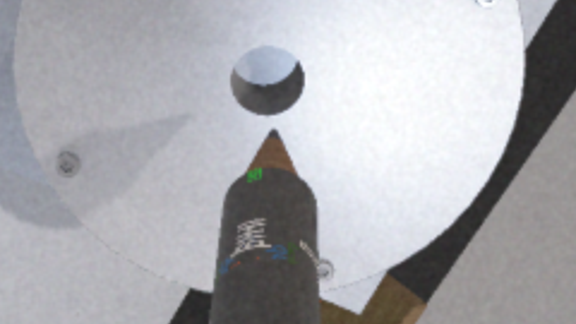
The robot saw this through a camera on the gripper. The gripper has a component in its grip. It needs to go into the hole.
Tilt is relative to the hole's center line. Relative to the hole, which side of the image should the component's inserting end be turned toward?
Left
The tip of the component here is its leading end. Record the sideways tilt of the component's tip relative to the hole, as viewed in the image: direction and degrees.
Right, 4°
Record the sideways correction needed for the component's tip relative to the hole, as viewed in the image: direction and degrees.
Left, 4°
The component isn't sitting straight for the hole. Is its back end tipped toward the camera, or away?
Away
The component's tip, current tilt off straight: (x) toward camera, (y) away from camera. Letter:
x
